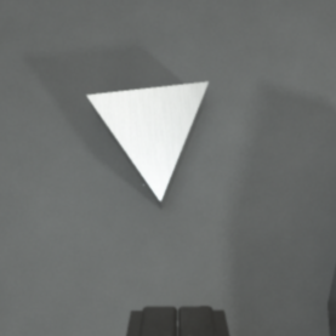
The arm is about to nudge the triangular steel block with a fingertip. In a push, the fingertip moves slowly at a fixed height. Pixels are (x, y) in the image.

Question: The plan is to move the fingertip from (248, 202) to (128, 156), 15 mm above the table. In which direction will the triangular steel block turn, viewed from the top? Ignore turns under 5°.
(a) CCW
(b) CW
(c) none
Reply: b
